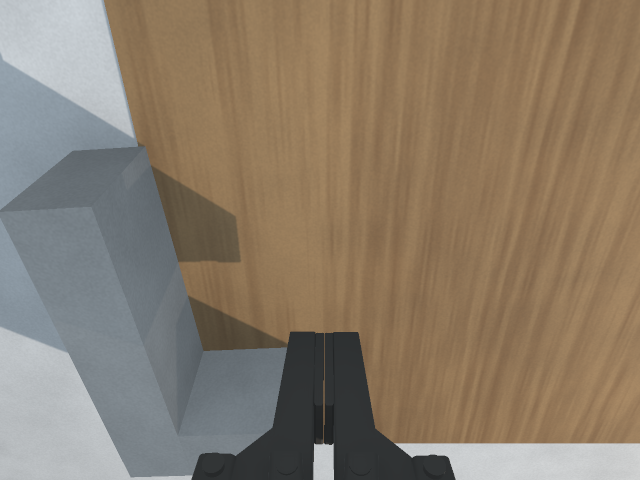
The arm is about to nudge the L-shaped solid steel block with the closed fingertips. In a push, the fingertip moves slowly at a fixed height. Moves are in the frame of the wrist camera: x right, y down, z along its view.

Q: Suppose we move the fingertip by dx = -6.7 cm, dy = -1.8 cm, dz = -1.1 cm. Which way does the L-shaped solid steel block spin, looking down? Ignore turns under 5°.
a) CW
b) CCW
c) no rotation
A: b
